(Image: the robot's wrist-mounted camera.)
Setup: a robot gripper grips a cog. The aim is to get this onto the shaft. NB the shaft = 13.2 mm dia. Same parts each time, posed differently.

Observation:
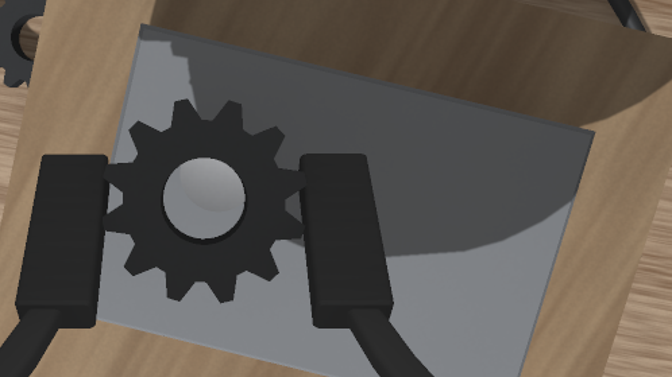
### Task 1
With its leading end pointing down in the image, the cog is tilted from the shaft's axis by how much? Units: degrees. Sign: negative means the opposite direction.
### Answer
5.1
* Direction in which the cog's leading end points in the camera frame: [0.01, -0.05, 1.00]

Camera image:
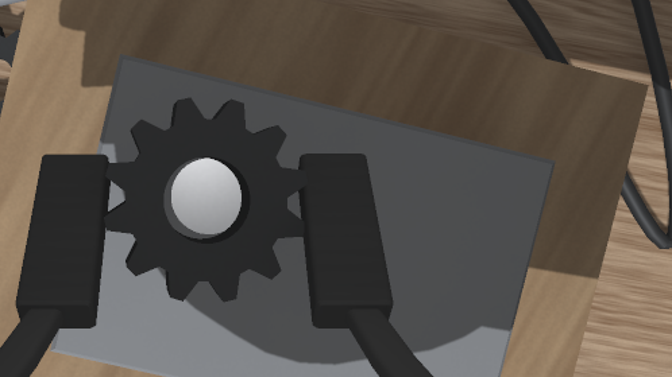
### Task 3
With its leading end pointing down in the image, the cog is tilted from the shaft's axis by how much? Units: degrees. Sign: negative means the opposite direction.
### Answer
1.2
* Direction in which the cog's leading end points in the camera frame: [-0.10, -0.03, 0.99]

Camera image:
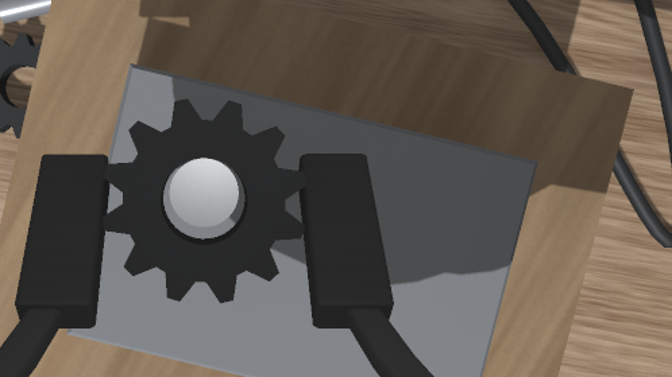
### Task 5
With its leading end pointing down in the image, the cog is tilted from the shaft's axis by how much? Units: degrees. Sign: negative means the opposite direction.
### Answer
0.0
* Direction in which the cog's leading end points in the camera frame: [0.01, -0.05, 1.00]

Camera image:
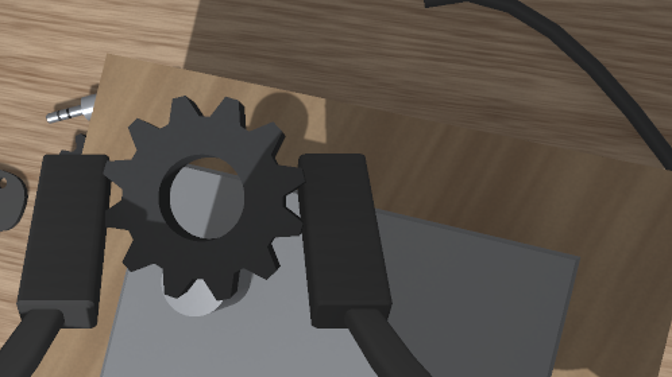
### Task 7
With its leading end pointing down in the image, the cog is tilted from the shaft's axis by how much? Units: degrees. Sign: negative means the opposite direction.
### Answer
-3.1
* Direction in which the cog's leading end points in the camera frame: [0.16, 0.01, 0.99]

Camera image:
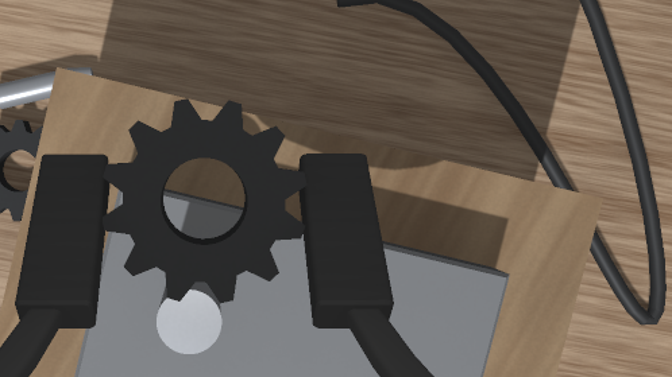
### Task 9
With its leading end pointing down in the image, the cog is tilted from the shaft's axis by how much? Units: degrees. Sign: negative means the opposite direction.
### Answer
0.0
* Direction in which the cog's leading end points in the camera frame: [0.01, -0.05, 1.00]
